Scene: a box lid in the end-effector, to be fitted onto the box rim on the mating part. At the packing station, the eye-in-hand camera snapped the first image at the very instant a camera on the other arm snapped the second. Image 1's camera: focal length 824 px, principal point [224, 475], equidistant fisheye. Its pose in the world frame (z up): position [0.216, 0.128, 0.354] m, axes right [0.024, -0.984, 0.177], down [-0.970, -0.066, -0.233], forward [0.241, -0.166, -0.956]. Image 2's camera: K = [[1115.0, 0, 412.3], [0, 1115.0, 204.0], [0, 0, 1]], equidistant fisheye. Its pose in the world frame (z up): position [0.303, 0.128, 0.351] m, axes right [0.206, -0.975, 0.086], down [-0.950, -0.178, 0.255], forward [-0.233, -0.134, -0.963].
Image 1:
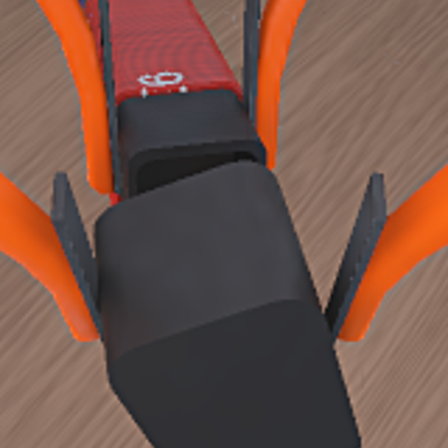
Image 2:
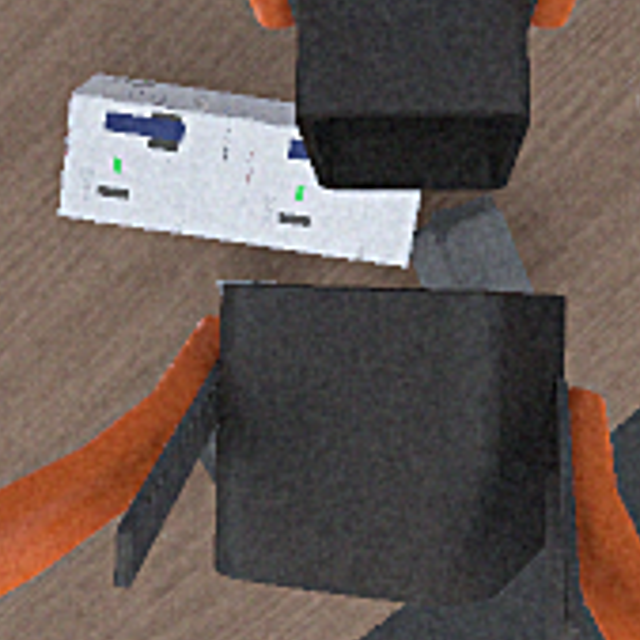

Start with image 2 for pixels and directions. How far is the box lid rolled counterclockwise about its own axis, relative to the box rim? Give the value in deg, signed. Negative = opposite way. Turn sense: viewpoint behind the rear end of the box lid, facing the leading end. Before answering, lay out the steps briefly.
Across its leading end, its midline runs from [289, 285] to [540, 293]
Matched to the box rim, that would run from [278, 285] to [542, 293]
So it's rolled about 18° counterclockwise
Answer: 18

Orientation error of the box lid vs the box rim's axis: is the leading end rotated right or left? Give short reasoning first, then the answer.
Leading end at [410, 289]
20 mm back along its center line: [403, 498]
If it were straight, that would be at [410, 501]
The difference has a component of 7.0 px left
At about 10.63 px/mm, that's 7.0 / 10.63 = 0.7 mm
Its rear end leans asin(0.7 / 20) = 2° that way, so its leading end points right
Answer: right

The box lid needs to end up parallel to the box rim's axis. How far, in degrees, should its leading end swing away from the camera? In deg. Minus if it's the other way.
7

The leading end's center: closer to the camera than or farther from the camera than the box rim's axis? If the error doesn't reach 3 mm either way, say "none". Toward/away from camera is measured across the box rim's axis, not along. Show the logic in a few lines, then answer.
Image 2: leading end at [410, 289], box rim at [412, 157]
Image 1: leading end at [214, 275], box rim at [199, 234]
Let g be the gap along the axis, d the offset away from image 2's camera, and s the offset to the right in image 2
s ≈ -0.2 mm
In image 2 it looks 12.5 mm out along the axis: 0.97 g + 0.24 d = 12.5
In image 1 it looks 6.1 mm out along the axis: 0.58 g + 0.79 d + 0.19 s = 6.1
Solving: g = 13.4 mm, d = -2.1 mm
Answer: none

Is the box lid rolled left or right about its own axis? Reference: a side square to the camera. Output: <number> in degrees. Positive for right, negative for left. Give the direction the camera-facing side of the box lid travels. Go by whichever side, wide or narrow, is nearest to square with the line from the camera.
-18

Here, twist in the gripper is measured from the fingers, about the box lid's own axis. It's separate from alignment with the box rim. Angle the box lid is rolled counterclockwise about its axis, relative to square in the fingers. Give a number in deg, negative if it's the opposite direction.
17
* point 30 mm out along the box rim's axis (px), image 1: [241, 365]
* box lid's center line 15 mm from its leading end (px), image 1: [233, 354]
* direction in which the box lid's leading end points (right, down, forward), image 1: [-0.17, -0.84, 0.52]
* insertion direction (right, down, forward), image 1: [-0.20, -0.77, 0.61]
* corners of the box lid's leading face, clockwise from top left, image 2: [198, 280], [491, 290], [575, 295], [356, 289]
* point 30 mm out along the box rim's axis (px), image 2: [412, 464]
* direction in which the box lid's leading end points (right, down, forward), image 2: [0.03, -1.00, 0.08]
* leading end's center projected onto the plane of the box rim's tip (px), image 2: [410, 151]
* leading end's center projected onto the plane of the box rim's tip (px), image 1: [197, 223]

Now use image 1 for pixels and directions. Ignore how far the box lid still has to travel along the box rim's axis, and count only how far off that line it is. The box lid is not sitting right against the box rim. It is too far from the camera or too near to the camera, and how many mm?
Too near to the camera, by 2.1 mm.

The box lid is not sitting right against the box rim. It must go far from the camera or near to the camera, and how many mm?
Far from the camera, by 2.1 mm.
